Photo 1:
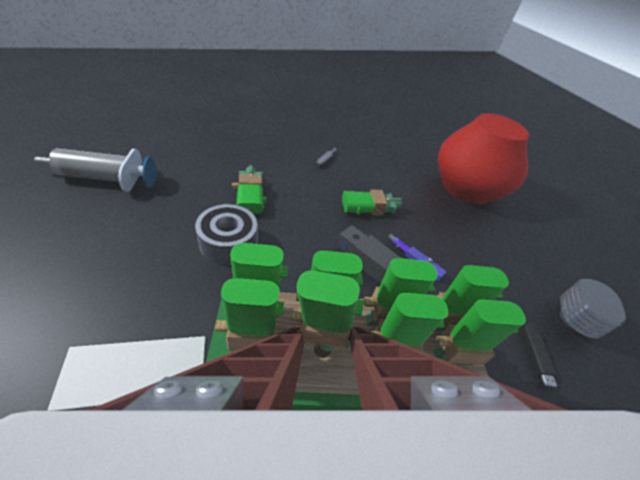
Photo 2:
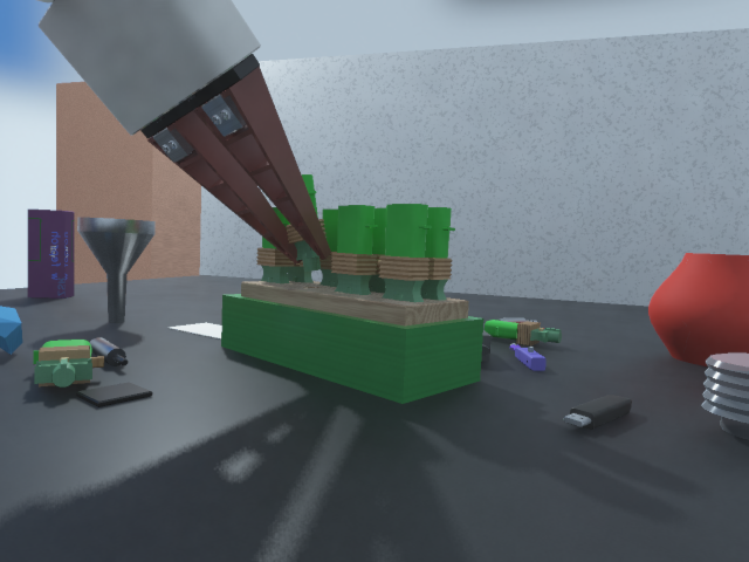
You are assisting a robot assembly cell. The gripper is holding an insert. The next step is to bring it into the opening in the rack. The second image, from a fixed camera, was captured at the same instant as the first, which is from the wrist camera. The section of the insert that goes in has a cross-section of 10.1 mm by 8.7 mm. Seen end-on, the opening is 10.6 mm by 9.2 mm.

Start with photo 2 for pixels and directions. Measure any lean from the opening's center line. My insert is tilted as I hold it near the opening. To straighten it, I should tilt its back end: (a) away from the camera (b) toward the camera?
b
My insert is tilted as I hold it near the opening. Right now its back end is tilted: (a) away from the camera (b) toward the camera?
a
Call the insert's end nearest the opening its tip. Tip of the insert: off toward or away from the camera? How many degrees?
Toward, 3°
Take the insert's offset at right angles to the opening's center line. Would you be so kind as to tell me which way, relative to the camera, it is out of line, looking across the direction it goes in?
Toward the camera
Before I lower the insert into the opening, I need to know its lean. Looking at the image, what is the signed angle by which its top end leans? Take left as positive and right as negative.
10°
